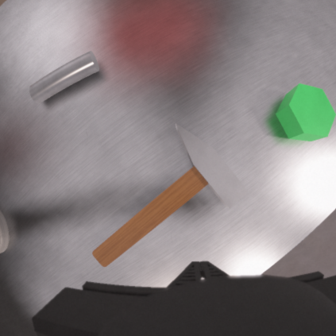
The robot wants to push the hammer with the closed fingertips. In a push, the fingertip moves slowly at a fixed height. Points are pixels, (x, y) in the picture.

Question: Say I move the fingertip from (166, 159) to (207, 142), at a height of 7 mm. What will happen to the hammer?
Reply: It slides, and turns clockwise by about 35° (seen from above).
